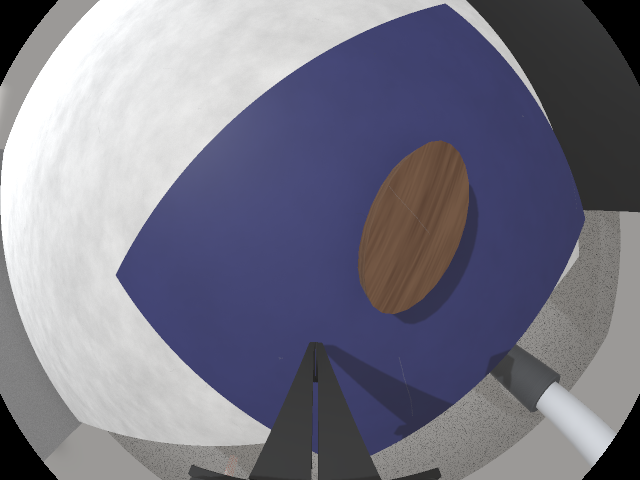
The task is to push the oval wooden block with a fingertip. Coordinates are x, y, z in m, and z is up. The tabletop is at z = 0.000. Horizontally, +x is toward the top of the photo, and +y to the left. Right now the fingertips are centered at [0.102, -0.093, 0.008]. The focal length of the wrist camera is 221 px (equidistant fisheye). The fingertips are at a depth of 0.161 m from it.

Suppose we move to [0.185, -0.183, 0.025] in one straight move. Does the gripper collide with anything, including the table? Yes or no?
Yes

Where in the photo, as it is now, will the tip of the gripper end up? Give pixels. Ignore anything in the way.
[444, 241]

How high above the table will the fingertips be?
0.025 m
